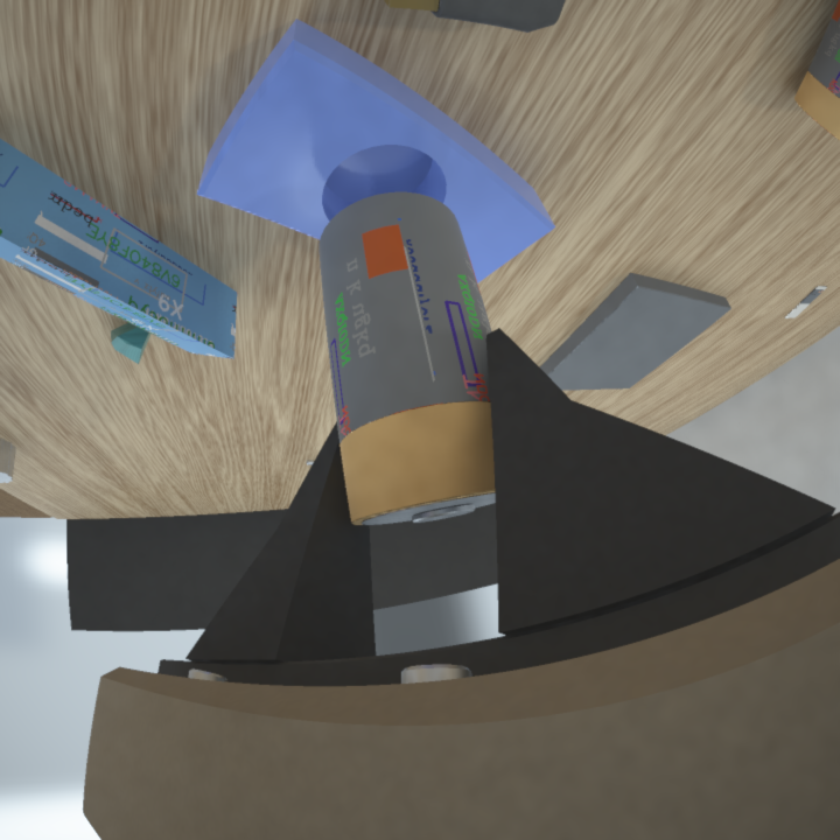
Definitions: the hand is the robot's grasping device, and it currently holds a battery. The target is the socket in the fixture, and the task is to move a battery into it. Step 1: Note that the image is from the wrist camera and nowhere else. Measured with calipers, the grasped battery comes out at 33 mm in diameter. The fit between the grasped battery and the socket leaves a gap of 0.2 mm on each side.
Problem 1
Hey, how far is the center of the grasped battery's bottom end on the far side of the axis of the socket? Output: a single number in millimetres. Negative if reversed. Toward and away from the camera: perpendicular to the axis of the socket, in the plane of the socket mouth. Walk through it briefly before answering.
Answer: Tip at (389, 242), socket at (385, 196)
Gap along the axis ≈ 20.0 mm
Pushed straight in, it lands at (378, 192)
Its miss has a component of 5.4 px nearer to the camera
Scale that way ≈ 2.86 px/mm
Offset = 5.4 / 2.86 = 1.9 mm
=> -1.9

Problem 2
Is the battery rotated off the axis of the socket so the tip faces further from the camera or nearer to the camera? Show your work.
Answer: If it were straight, the battery would be seen about 44° from end-on
It's seen about 49° from end-on
Its tail end leans 49 - 44 = 5° further from the camera, so its tip points nearer to the camera
=> Nearer

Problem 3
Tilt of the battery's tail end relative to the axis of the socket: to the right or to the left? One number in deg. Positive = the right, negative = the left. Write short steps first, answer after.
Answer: Tip at (389, 242)
50 mm back along its center line: (431, 451)
If it were straight, that would be at (434, 444)
The difference has a component of 4.7 px to the left
At about 5.54 px/mm, that's 4.7 / 5.54 = 0.8 mm
Its tail end leans asin(0.8 / 50) = 1° that way, so its tip points to the right
=> -1

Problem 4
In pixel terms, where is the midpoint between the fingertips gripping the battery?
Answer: (420, 382)

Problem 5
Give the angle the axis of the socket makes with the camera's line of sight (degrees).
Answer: 38°

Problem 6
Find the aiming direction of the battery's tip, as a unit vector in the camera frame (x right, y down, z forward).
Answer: [-0.18, -0.94, 0.29]

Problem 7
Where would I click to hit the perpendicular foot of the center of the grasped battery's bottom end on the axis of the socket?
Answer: (396, 246)
